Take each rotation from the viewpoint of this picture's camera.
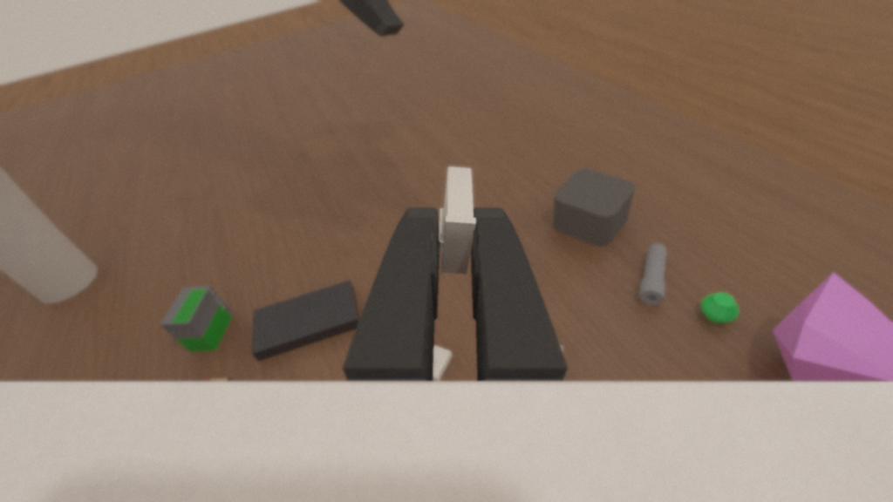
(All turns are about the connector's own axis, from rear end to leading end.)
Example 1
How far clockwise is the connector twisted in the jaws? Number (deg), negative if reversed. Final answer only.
5.4
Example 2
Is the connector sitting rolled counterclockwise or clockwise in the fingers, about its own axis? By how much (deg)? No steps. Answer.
clockwise, 5.4°
